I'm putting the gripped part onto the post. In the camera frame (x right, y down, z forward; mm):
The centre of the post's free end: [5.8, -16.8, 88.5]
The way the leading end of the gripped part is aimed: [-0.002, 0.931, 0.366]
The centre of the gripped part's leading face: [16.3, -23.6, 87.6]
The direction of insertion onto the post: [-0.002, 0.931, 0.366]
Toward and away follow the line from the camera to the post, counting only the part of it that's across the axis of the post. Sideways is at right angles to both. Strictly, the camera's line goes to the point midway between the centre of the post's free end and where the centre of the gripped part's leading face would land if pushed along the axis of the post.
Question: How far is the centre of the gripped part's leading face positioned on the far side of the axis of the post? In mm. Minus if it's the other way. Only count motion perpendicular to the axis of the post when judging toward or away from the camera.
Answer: 3.0
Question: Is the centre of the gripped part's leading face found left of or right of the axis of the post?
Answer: right
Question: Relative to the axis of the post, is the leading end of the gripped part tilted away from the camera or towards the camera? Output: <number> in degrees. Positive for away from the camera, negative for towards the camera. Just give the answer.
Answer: 0
